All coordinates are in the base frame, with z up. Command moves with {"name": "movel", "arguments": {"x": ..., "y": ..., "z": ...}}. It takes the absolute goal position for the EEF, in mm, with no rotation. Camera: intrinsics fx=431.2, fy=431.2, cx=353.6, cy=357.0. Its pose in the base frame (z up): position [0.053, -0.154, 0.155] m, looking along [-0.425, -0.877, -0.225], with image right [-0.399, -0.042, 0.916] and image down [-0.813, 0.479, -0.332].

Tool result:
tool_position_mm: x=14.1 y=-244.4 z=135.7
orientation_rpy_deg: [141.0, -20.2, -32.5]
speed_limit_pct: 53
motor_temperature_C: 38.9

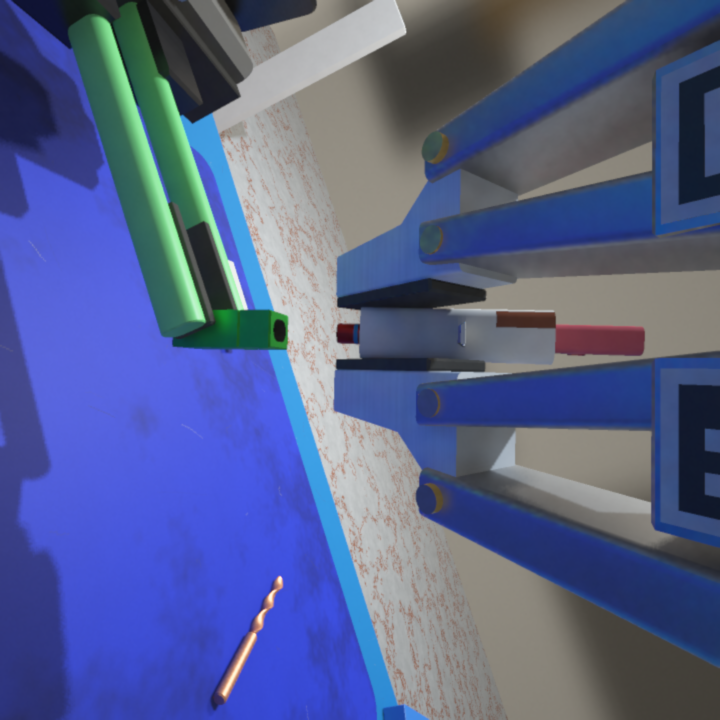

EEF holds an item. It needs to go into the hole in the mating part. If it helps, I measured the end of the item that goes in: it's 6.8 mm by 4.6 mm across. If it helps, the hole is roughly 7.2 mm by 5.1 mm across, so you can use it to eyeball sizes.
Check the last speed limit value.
53%
